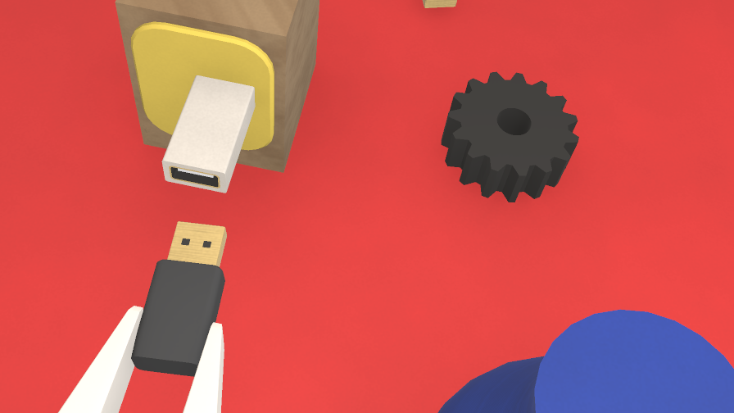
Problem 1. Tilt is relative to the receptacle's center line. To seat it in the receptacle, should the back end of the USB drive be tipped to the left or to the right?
left

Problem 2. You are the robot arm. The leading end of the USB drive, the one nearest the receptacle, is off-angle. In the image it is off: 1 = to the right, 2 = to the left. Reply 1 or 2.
2

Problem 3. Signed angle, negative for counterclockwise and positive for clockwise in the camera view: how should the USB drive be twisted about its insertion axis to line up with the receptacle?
4°

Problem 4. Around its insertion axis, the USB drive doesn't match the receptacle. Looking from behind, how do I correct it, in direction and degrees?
Clockwise by 4°

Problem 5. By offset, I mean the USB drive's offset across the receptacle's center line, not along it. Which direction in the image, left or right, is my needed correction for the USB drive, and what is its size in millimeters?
Left, 6.2 mm

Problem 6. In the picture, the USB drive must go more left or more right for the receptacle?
More left

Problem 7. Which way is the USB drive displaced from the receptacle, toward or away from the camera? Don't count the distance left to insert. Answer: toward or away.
toward

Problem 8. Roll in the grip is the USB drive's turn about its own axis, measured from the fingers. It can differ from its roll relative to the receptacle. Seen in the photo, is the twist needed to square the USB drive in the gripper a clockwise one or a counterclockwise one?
It's a clockwise twist.

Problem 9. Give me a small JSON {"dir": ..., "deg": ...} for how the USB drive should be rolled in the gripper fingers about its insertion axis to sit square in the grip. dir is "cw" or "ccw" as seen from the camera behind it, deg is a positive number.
{"dir": "cw", "deg": 4}
